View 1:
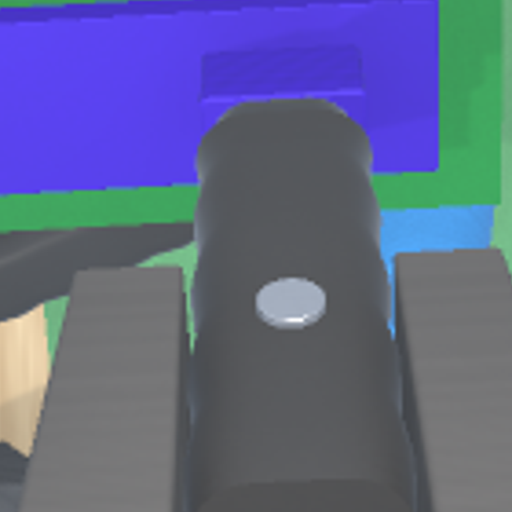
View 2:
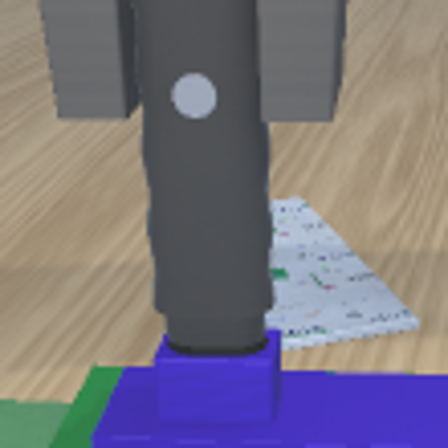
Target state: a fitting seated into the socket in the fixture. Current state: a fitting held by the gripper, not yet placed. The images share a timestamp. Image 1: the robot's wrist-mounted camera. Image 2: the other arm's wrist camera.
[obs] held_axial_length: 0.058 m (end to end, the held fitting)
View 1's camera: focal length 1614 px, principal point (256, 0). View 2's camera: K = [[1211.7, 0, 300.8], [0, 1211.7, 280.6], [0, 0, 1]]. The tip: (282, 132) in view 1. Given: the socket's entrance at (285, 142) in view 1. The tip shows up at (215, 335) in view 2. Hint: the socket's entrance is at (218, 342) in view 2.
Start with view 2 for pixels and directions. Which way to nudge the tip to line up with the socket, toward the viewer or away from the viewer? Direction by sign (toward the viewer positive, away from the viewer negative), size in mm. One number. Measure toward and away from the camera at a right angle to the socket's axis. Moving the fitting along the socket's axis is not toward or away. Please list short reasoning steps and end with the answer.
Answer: View 2: tip at (215, 335), socket at (218, 342)
View 1: tip at (282, 132), socket at (285, 142)
Let g be the gap along the axis, d the offset away from view 2's camera, and s the offset to the right in view 2
s ≈ -0.3 mm
In view 2 it looks 1.1 mm out along the axis: 0.89 g + 0.45 d = 1.1
In view 1 it looks -1.0 mm out along the axis: 0.52 g + 0.84 d + 0.15 s = -1.0
Solving: g = 2.6 mm, d = -2.8 mm
Answer: -2.8
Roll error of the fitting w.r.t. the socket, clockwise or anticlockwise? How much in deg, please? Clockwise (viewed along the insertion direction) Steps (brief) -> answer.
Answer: Across its tip, its midline runs from (169, 333) to (262, 336)
Matched to the socket, that would run from (169, 333) to (262, 336)
So it's rolled about 0°
Answer: 0°
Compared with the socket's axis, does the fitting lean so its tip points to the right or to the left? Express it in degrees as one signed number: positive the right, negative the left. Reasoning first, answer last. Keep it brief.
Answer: Tip at (215, 335)
30 mm back along its center line: (206, 141)
If it were straight, that would be at (204, 141)
The difference has a component of 1.1 px to the right
At about 7.21 px/mm, that's 1.1 / 7.21 = 0.2 mm
Its rear end leans asin(0.2 / 30) = 0° that way
Answer: 0
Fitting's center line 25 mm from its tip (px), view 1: (289, 271)
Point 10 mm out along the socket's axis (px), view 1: (288, 192)
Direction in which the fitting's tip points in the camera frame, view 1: [-0.01, -0.44, 0.90]
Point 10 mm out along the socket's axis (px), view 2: (214, 282)
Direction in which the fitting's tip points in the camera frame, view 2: [0.02, 0.91, 0.41]
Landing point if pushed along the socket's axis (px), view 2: (216, 350)
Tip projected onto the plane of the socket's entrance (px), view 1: (282, 120)
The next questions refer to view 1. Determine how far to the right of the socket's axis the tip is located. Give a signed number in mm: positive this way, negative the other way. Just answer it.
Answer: -0.2
